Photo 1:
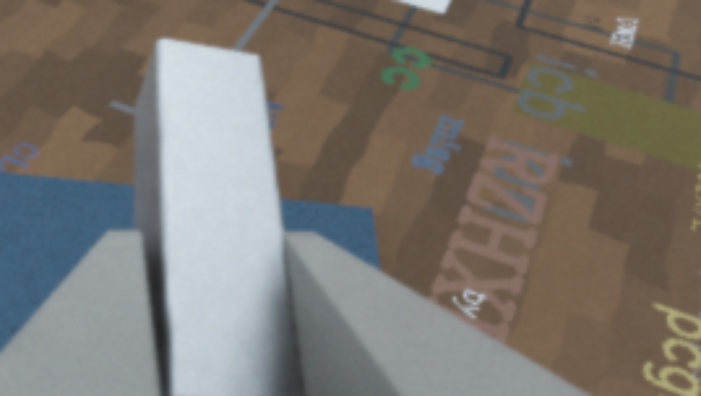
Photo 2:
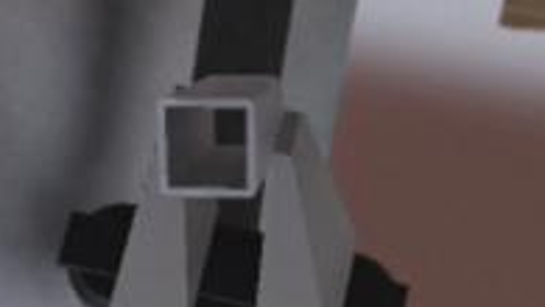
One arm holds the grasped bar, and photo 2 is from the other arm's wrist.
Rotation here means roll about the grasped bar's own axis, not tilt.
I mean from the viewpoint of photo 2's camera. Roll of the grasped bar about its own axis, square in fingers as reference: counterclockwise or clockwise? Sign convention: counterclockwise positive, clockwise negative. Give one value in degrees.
12
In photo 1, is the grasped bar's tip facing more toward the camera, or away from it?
Away
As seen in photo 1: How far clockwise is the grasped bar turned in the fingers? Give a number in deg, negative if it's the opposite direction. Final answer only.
12
